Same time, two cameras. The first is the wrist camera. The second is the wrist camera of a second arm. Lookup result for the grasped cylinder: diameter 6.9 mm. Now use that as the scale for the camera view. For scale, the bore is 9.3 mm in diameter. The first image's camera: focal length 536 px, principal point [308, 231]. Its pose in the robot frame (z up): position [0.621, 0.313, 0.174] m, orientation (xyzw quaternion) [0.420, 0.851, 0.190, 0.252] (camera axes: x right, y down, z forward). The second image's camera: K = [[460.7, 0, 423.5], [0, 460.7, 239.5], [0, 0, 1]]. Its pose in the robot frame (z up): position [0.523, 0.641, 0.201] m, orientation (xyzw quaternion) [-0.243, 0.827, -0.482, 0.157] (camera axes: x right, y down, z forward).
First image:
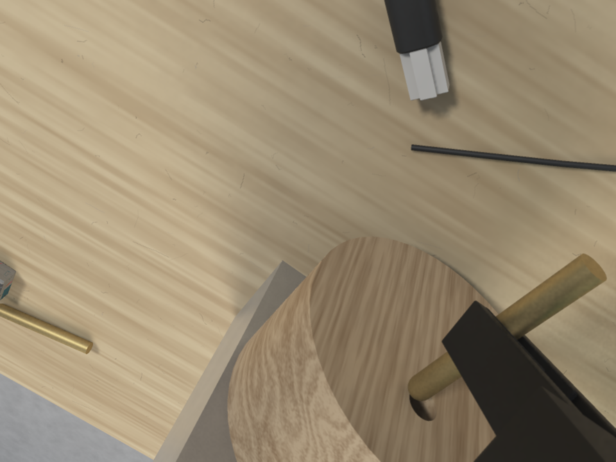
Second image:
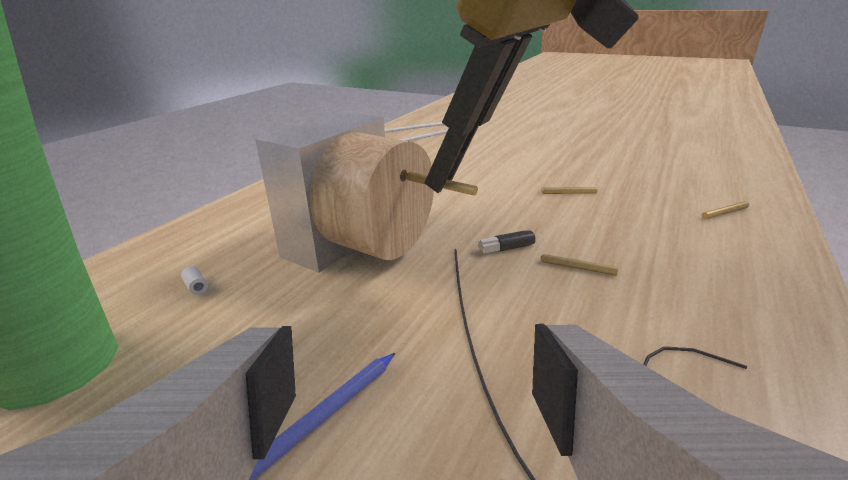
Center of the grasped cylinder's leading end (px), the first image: [412, 393]
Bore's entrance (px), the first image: [423, 404]
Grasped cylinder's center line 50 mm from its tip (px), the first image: [561, 289]
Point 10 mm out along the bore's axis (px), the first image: [448, 387]
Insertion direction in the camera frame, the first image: [-0.52, 0.62, 0.59]
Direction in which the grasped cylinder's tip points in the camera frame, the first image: [-0.52, 0.62, 0.59]
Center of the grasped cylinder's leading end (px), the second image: [406, 175]
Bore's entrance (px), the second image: [403, 175]
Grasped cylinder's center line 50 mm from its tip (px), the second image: [464, 188]
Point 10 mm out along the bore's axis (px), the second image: [414, 178]
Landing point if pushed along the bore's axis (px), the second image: [406, 175]
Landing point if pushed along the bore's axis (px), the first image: [412, 393]
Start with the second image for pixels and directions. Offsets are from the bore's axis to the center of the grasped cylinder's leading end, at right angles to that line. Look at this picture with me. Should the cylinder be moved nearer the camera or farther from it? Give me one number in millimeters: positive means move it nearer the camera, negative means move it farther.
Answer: +3.9 mm
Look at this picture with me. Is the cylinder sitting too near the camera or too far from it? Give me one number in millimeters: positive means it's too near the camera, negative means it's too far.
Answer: -3.9 mm
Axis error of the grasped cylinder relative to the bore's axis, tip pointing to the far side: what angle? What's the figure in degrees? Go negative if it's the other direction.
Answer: 0
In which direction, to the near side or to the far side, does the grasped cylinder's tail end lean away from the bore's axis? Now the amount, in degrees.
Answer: 0 degrees
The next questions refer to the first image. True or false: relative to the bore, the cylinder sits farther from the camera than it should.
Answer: False
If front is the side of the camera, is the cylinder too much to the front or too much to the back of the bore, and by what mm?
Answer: Too much to the front, 1.2 mm.
